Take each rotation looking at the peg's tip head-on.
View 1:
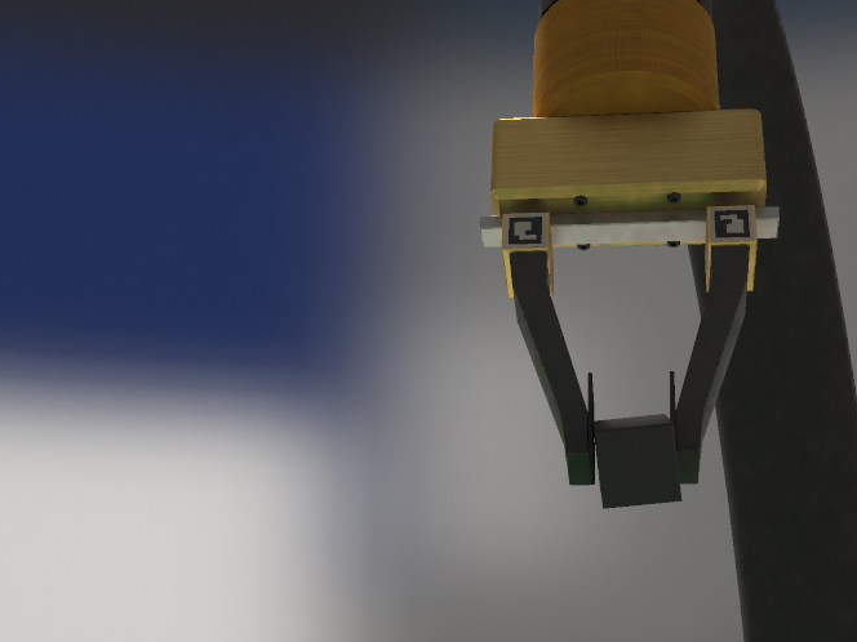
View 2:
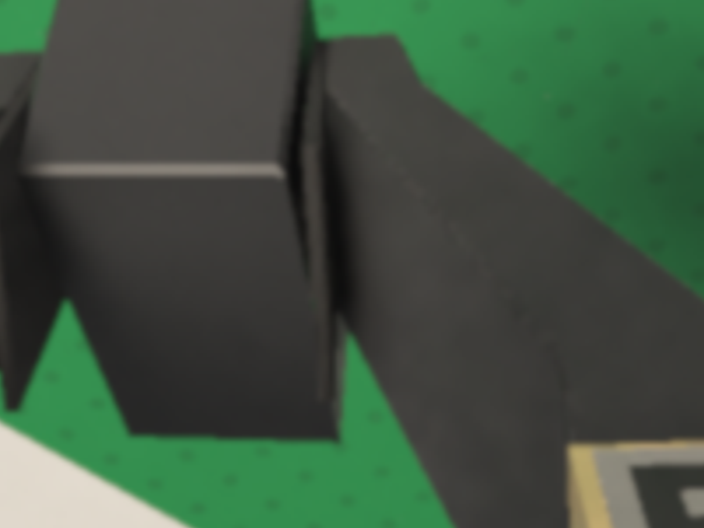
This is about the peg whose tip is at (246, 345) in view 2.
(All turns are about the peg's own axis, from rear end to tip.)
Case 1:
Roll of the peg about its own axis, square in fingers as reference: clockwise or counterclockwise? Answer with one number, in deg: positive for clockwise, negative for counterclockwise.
-5
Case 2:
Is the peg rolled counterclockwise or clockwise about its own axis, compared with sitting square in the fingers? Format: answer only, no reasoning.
counterclockwise
